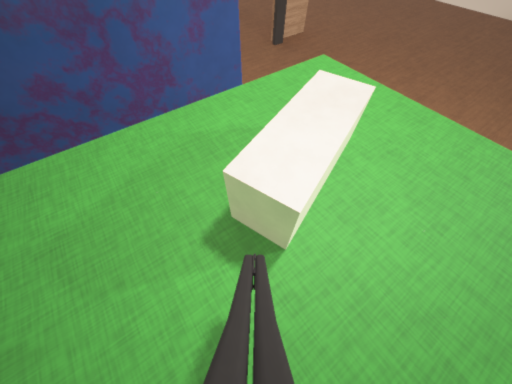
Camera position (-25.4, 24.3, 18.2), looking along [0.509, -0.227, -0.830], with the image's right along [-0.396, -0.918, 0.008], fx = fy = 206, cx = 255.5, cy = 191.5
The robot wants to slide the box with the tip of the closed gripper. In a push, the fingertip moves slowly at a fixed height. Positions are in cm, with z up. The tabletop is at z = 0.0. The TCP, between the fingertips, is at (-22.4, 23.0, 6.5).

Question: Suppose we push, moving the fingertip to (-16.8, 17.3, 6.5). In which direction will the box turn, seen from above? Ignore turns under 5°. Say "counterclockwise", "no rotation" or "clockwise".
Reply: no rotation

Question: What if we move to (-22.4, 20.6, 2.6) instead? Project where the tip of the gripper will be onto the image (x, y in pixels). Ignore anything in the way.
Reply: (284, 262)
